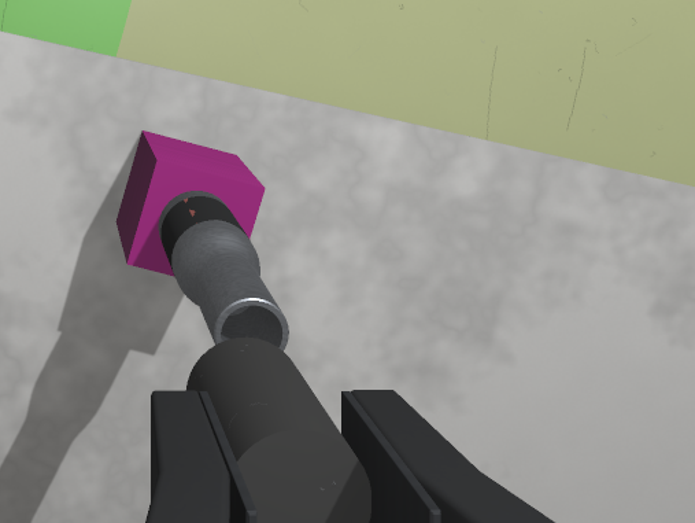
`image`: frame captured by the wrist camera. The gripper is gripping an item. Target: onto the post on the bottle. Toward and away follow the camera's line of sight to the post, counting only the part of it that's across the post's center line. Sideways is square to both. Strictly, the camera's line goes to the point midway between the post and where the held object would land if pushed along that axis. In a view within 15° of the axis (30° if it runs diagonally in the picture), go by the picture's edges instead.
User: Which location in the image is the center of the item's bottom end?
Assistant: [244, 394]

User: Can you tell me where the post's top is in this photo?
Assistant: [251, 334]

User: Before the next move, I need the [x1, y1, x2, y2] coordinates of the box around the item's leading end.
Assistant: [185, 336, 302, 452]

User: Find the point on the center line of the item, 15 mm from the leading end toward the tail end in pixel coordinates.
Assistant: [274, 454]

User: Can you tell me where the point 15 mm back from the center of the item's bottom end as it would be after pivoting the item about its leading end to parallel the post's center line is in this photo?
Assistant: [273, 461]

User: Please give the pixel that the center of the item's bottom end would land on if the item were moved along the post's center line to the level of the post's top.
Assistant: [224, 350]

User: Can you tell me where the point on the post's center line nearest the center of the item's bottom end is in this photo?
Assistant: [273, 377]

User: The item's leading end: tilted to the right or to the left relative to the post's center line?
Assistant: Left

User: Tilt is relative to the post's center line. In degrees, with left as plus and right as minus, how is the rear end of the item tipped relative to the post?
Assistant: -2.2°

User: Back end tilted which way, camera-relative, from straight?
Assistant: Toward the camera.

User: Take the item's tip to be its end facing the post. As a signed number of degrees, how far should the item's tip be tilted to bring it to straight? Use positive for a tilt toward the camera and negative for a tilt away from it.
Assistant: +3.7°

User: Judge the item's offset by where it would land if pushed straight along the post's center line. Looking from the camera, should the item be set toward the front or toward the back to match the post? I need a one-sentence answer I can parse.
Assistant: It should be set toward the front.

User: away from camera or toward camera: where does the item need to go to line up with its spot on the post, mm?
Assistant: toward camera, 0.7 mm

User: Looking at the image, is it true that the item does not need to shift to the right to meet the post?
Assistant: No

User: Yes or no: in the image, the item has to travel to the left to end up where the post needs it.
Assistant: No
